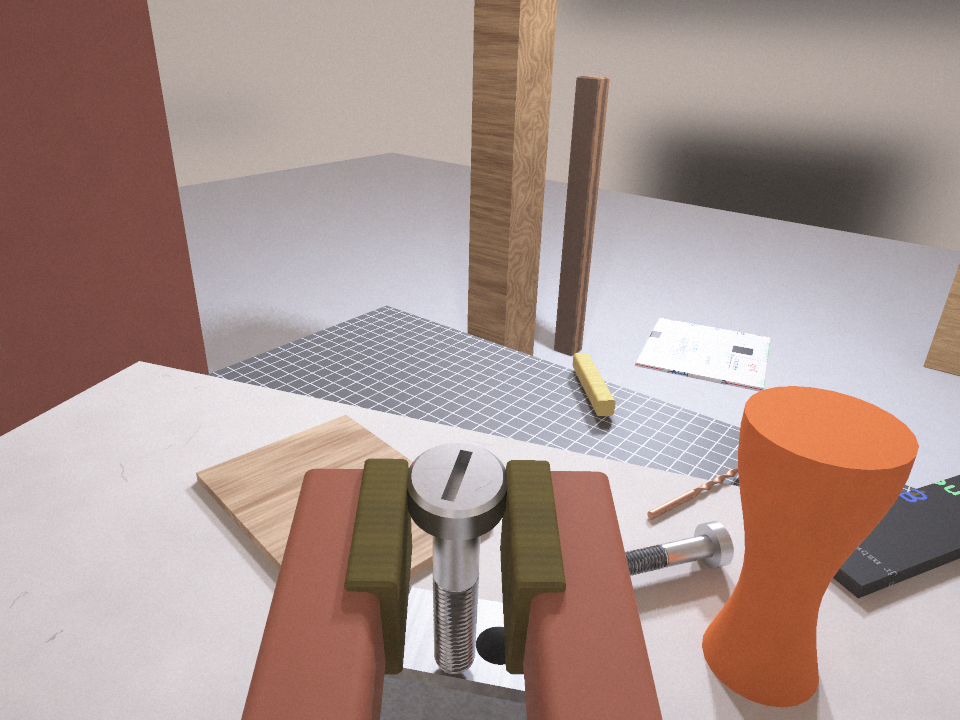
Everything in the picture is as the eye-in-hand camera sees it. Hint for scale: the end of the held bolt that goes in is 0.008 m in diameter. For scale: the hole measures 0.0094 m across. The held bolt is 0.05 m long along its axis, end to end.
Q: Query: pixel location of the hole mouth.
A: (499, 645)
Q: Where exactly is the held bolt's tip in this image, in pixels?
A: (454, 655)
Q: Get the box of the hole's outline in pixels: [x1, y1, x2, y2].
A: [475, 626, 522, 664]
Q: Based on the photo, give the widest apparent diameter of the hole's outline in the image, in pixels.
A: 47
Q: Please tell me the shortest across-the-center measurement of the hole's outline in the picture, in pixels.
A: 38
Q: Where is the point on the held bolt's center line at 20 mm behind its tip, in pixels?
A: (455, 593)
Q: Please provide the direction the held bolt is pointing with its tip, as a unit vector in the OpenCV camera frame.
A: [-0.03, 0.80, 0.60]
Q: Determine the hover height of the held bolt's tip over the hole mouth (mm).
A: 2.1
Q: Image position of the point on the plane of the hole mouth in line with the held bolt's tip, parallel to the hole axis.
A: (454, 663)
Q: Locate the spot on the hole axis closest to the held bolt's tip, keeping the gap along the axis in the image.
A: (499, 637)
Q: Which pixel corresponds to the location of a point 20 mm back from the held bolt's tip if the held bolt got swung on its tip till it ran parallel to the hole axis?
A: (455, 576)
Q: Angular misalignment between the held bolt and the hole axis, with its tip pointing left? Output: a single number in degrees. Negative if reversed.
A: 0
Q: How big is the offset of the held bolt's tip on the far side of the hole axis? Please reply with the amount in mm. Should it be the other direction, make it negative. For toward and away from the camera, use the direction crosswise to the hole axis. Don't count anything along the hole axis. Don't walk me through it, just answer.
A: -4.7
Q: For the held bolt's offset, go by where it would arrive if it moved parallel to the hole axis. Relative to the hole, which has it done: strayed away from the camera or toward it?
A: toward
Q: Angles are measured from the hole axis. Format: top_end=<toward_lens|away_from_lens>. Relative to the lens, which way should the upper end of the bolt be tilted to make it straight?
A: top_end=away_from_lens
